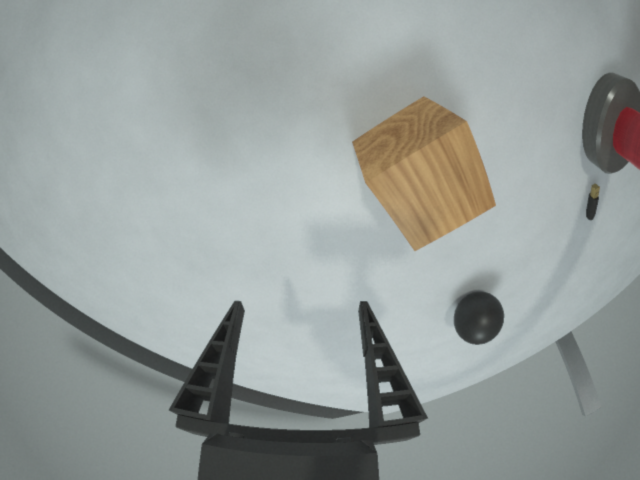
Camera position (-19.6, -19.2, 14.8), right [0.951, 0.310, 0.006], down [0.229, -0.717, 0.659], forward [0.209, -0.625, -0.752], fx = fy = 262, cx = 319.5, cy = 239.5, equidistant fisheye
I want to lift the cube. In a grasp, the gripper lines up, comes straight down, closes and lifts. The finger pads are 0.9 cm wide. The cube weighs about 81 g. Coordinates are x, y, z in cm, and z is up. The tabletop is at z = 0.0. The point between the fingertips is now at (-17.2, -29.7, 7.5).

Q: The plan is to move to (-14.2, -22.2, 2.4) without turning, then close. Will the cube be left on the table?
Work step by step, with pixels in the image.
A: Open fingertips: (345, 144) and (451, 151)
Their height above the table: 2.4 cm
Way in: a finger hits the cube at (479, 167).
Answer: Yes.
